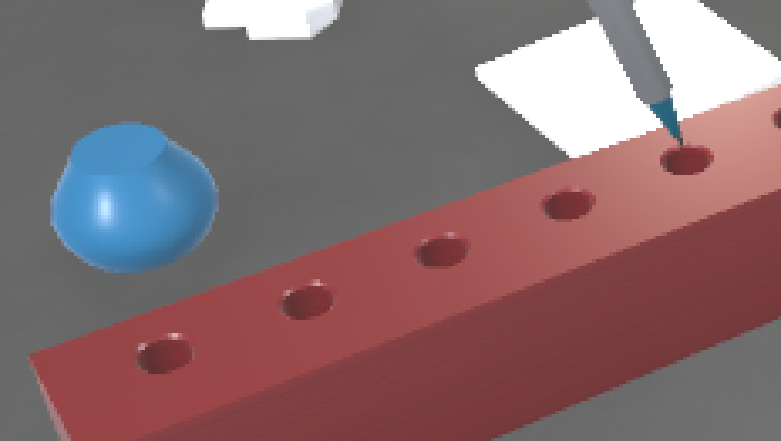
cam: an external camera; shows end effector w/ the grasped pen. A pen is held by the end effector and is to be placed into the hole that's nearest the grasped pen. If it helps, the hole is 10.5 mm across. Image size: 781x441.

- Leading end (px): [682, 144]
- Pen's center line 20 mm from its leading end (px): [651, 83]
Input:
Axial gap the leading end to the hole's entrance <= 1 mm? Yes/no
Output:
Yes
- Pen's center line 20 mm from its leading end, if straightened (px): [674, 71]
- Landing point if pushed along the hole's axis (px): [682, 145]
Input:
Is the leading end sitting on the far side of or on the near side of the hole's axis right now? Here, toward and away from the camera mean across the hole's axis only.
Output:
Far side
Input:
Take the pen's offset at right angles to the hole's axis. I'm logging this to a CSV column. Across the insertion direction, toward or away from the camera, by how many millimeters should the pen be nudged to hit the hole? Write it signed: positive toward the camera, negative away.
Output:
5.3
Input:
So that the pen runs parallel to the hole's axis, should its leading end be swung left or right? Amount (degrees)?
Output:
Left, 15°
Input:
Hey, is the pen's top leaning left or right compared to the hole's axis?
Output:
Left
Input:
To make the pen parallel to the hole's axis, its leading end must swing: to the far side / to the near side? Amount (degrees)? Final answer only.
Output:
Near side, 8°
